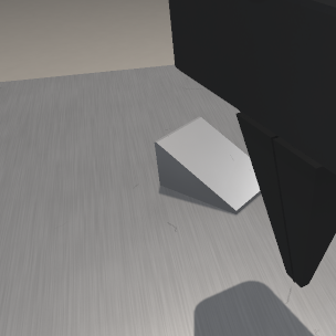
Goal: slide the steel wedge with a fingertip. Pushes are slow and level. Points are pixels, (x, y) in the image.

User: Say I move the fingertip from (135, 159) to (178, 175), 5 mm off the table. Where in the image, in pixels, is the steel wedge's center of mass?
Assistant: (206, 165)

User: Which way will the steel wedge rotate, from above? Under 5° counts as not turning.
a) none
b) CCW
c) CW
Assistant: b
